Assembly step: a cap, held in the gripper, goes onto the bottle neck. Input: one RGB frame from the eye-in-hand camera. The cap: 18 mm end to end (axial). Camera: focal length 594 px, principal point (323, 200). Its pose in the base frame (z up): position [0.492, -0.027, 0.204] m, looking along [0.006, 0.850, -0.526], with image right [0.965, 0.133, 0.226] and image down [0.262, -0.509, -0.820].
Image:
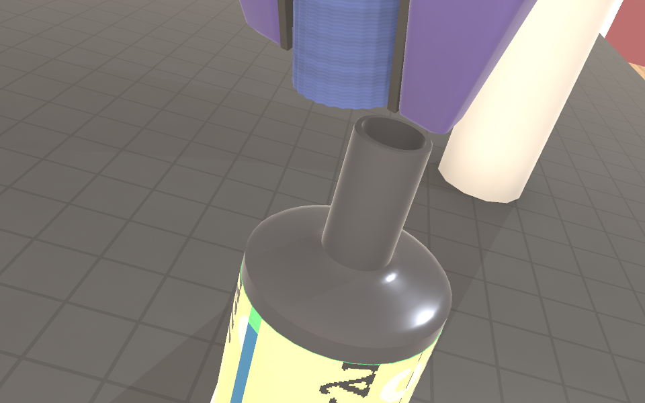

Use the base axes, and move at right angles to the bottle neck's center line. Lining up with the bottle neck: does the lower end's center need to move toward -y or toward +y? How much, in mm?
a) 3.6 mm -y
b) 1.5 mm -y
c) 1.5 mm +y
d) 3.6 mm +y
b
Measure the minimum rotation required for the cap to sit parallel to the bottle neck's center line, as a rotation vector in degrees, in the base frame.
[-4, 10, 0]
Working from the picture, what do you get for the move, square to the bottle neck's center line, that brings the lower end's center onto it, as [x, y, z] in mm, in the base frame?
[7.0, -1.5, 0.0]
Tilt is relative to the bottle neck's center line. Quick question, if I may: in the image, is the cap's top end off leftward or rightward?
It is off 10° leftward.
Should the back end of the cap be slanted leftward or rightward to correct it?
It should be slanted rightward.
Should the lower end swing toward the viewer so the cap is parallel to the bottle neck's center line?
Yes
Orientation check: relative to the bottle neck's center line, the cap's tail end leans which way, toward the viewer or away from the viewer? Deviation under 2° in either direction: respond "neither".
Toward
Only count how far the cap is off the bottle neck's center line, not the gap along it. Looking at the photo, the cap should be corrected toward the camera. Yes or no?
Yes
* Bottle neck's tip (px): (394, 133)
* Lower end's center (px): (350, 83)
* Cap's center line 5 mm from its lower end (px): (353, 44)
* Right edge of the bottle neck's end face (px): (433, 144)
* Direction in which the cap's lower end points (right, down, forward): [-0.04, 0.82, 0.58]
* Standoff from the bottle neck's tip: 4.3 mm
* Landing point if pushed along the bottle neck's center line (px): (341, 113)
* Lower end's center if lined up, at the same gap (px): (404, 102)
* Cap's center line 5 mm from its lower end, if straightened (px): (360, 44)
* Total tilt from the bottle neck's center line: 11°
